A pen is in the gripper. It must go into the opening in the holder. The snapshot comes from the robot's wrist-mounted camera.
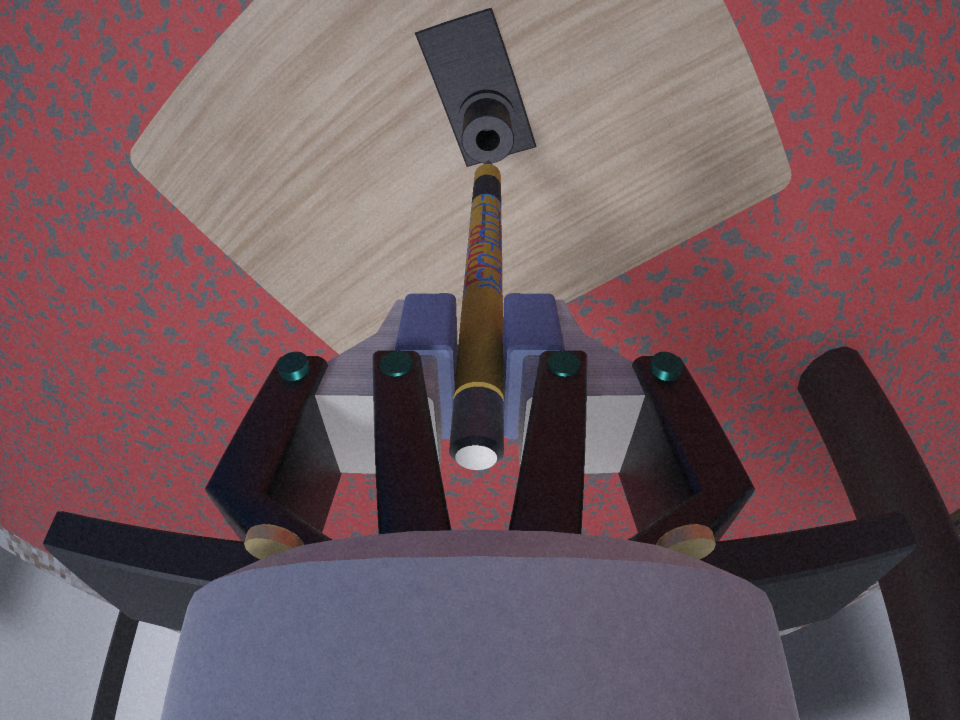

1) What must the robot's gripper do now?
Move the pen 2.7 mm nearer to the camera. Then push it straight in.
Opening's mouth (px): (487, 140)
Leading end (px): (488, 161)
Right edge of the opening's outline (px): (500, 139)
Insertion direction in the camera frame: [0.00, -0.68, 0.73]
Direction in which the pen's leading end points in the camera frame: [0.03, -0.68, 0.73]
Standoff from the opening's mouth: 13.6 mm
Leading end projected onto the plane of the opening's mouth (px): (487, 147)
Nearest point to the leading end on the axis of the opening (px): (488, 153)
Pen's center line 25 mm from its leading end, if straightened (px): (489, 192)
